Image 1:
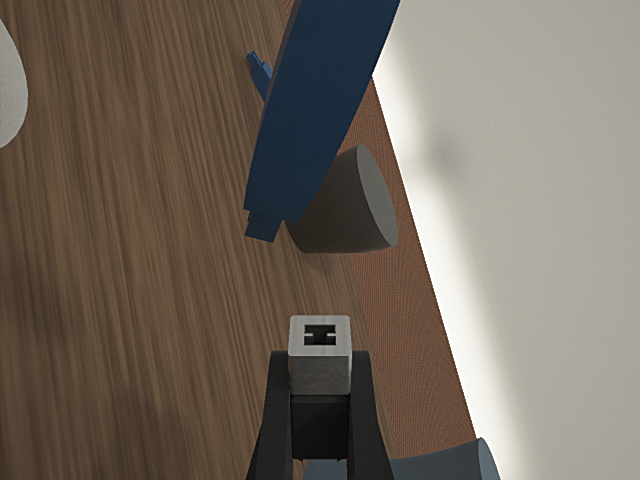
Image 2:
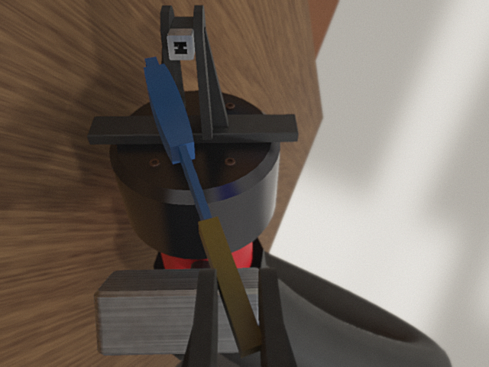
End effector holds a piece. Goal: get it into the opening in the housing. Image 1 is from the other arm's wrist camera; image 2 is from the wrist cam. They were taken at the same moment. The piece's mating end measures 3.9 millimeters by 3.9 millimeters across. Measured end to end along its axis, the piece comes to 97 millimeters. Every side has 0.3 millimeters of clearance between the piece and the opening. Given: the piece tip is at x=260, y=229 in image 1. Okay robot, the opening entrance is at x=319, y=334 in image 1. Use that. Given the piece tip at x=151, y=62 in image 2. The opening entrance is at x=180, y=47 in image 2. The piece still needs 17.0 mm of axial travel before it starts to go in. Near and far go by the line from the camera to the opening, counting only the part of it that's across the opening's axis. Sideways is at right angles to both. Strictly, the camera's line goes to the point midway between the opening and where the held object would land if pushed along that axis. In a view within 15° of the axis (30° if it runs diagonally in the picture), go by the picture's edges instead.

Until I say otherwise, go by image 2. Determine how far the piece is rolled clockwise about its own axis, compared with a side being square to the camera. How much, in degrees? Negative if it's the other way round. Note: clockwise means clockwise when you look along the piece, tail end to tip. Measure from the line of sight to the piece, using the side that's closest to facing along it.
8
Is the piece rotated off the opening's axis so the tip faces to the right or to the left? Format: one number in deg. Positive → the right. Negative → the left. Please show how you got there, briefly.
Tip at x=151, y=62
50 mm back along its center line: x=192, y=178
If it were straight, that would be at x=119, y=144
The difference has a component of 81.2 px to the right
At about 4.03 px/mm, that's 81.2 / 4.03 = 20.1 mm
Its tail end leans asin(20.1 / 50) = 24° that way, so its tip points to the left
So: -24
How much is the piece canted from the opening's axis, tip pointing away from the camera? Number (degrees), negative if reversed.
-8
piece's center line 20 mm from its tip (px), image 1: x=304, y=109
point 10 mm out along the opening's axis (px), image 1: x=319, y=279
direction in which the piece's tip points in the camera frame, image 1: [-0.32, 0.63, 0.71]
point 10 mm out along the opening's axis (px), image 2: x=177, y=58
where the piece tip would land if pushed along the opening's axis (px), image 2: x=158, y=43
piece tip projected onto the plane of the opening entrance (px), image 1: x=266, y=327
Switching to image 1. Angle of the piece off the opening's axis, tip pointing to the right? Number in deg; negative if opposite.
-17
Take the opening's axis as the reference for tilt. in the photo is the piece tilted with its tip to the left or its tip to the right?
left
